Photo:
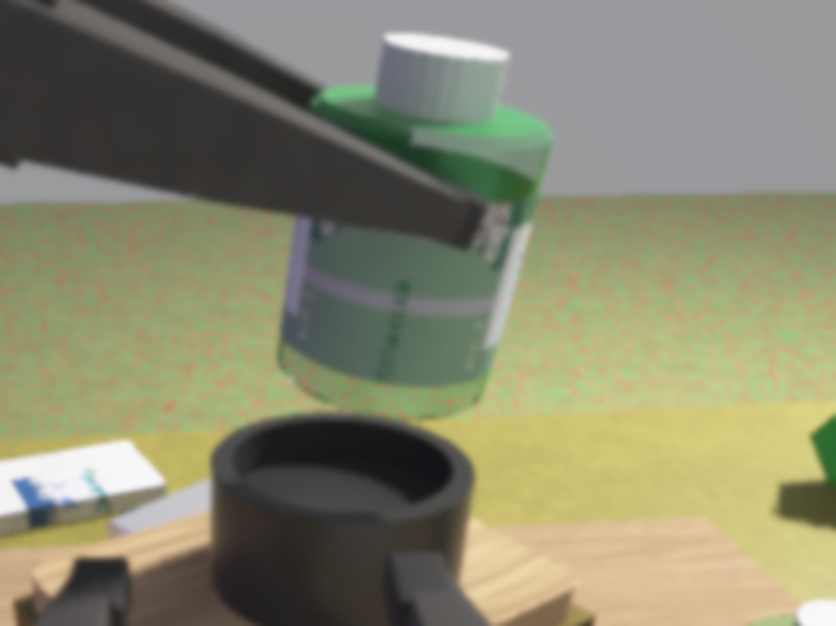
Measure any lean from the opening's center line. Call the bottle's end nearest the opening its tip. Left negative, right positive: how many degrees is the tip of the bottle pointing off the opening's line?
-6°

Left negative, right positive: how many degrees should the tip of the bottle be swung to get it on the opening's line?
6°

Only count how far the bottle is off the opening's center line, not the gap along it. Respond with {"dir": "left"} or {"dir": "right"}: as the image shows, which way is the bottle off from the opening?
{"dir": "right"}

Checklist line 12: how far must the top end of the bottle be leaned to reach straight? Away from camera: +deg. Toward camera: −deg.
4°

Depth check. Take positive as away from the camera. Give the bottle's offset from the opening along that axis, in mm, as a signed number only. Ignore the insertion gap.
-13

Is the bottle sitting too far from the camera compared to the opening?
No

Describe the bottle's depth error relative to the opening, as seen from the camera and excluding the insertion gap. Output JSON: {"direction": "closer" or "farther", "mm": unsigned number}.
{"direction": "closer", "mm": 13}
